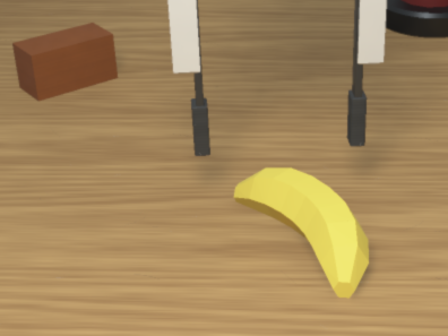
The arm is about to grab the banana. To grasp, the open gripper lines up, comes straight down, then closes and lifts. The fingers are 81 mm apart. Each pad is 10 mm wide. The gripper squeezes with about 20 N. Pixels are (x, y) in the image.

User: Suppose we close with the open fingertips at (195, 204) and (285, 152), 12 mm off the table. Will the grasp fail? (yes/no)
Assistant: yes
